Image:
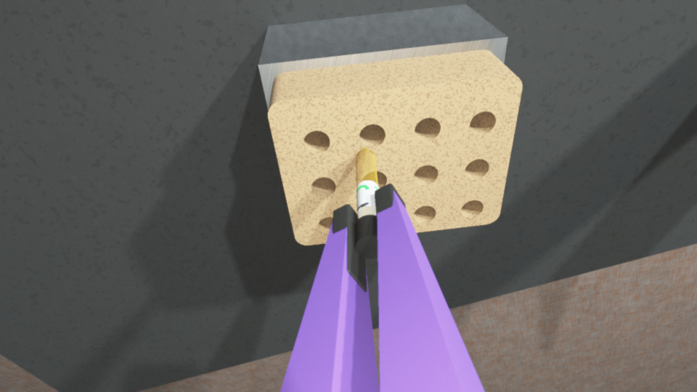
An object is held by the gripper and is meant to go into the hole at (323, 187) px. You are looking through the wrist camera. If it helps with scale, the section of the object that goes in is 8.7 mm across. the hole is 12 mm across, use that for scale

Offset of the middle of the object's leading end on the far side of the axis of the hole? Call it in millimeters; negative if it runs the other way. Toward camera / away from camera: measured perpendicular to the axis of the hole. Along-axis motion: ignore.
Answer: -18.5
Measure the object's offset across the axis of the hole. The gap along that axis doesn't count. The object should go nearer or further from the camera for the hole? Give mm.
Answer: Further, 18.5 mm.
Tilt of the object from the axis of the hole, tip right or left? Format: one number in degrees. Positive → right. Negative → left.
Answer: 4
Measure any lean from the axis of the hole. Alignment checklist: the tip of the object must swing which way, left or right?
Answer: left
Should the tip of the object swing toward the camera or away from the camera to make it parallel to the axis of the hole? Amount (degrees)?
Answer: toward, 2°
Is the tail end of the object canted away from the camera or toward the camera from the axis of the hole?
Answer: toward
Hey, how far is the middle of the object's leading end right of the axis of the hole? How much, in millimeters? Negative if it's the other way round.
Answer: 21.6
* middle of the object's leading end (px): (364, 149)
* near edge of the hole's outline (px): (321, 177)
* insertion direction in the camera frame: [-0.08, -0.60, 0.79]
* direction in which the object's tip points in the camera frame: [0.00, -0.58, 0.81]
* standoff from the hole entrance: 0.2 mm
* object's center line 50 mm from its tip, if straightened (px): (380, 219)
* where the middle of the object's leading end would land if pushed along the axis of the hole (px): (364, 149)
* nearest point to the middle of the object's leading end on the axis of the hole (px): (323, 187)
